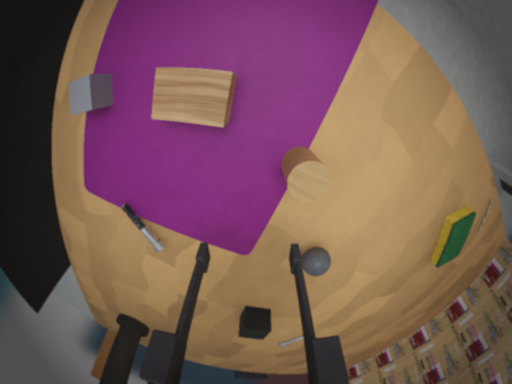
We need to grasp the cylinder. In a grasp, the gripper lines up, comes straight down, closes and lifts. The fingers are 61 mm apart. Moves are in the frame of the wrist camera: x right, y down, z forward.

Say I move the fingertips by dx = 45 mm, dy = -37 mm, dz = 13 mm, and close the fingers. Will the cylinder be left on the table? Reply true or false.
true
